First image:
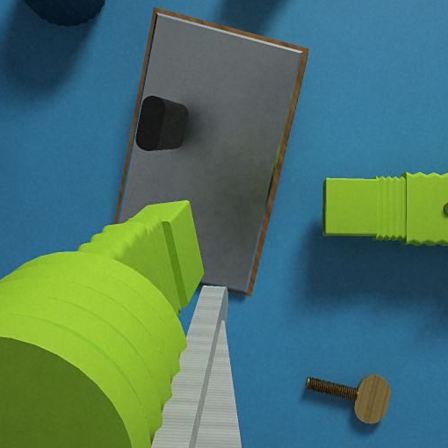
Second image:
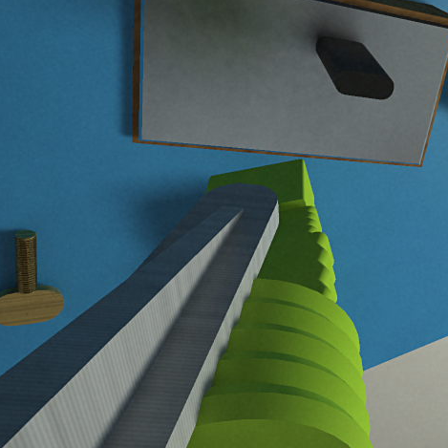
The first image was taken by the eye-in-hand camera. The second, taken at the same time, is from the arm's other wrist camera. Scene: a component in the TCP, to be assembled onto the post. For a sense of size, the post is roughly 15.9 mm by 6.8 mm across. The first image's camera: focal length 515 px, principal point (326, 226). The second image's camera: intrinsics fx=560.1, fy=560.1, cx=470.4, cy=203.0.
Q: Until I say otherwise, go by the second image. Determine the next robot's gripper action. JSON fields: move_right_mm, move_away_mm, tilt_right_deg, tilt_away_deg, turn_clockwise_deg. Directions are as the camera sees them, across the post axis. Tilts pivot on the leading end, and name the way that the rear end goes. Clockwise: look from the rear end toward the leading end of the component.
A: {"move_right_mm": 31.6, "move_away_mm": -4.0, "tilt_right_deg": 7, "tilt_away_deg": 3, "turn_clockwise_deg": 21}
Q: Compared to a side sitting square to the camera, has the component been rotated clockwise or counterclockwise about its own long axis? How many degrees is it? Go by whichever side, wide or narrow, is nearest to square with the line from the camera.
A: Counterclockwise, 20°
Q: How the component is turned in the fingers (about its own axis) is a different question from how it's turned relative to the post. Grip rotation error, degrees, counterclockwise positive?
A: +12°
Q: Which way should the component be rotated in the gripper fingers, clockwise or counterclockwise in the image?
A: Clockwise
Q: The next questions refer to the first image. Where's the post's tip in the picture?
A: (150, 123)
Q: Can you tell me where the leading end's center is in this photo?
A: (175, 240)
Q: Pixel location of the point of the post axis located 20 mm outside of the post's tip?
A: (128, 121)
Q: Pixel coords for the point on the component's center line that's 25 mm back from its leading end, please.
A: (145, 279)
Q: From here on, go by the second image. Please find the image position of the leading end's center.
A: (263, 188)
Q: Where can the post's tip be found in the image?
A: (365, 85)
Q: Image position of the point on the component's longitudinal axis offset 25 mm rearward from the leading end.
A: (256, 251)
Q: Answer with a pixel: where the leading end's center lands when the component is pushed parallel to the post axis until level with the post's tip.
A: (254, 139)
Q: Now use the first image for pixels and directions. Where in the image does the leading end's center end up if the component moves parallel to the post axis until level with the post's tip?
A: (196, 223)
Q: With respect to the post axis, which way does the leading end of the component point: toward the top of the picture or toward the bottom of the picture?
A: Up
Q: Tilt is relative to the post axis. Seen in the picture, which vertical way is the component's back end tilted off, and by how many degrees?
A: Down, 7°
